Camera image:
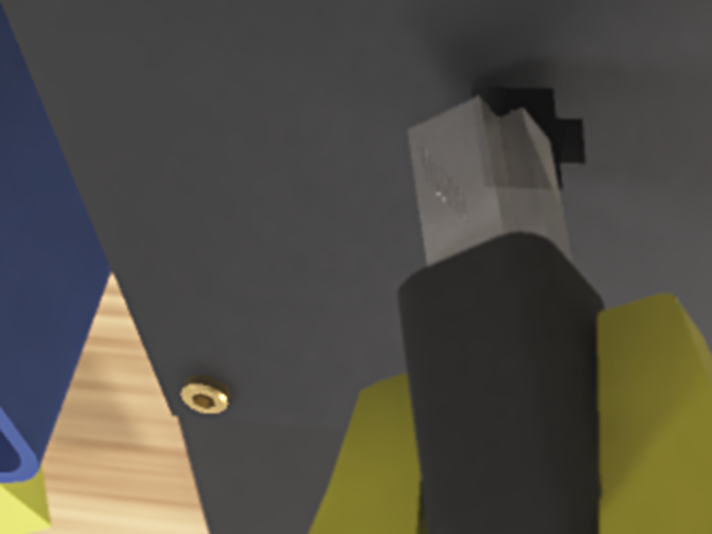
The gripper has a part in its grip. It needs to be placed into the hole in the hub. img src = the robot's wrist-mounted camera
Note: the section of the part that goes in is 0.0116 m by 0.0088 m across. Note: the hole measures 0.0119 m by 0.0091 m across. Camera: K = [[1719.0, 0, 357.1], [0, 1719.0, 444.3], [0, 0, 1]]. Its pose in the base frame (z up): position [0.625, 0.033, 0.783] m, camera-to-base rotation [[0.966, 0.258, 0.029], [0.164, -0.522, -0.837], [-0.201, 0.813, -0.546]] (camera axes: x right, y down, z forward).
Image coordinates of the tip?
x=476, y=148
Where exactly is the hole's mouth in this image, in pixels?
x=517, y=139
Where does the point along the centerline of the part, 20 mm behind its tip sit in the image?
x=509, y=348
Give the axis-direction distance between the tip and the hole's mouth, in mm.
3.7
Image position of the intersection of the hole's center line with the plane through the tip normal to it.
x=511, y=171
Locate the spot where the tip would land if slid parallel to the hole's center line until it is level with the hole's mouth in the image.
x=483, y=117
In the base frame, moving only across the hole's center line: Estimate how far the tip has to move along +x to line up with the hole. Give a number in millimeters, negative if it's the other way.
3.4
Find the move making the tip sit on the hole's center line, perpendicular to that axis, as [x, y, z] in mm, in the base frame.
[3.4, -1.5, 0.0]
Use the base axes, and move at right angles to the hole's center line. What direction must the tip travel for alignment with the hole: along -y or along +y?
-y
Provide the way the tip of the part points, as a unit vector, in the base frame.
[-0.30, 0.00, -0.95]
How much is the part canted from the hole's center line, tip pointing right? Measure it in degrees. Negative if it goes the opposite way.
-17
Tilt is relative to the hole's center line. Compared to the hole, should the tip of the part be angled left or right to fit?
Right.
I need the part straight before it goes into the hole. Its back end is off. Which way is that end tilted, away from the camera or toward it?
Away from the camera.
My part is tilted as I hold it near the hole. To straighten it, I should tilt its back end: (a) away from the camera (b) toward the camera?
b
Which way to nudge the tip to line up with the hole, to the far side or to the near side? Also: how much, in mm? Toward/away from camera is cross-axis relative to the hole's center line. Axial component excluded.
1.8 mm to the far side
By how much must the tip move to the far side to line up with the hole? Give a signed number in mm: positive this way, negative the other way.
1.8
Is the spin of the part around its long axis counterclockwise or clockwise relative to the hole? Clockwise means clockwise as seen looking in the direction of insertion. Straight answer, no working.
Counterclockwise
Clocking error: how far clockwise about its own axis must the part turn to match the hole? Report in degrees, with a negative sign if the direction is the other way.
22
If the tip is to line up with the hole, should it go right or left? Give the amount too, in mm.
3.3 mm right
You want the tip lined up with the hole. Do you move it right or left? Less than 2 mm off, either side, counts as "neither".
Right
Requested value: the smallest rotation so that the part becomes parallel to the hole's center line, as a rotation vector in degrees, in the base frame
[0, -17, 0]
